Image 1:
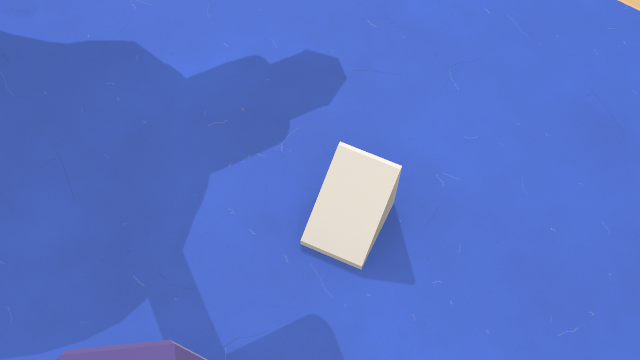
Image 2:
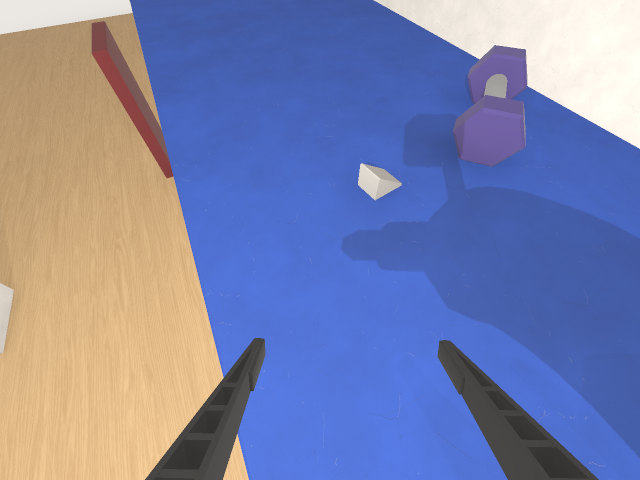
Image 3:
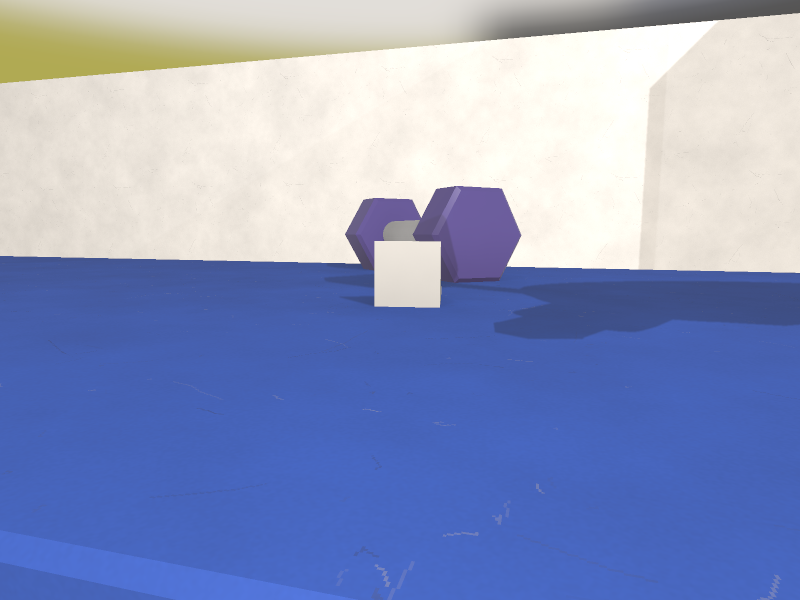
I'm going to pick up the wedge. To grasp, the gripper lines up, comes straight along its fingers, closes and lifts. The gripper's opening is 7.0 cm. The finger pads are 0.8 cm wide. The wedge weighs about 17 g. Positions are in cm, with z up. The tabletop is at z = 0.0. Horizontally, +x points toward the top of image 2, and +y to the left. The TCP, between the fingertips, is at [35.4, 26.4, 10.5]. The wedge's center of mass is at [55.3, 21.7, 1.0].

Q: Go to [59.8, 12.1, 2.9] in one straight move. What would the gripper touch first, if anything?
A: The dumbbell
